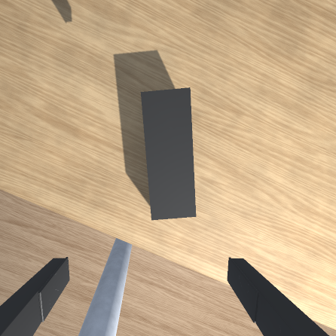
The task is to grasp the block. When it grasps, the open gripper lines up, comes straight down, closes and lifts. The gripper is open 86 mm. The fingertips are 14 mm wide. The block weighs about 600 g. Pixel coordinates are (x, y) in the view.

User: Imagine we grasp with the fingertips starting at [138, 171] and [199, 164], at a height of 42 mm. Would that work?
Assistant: Yes
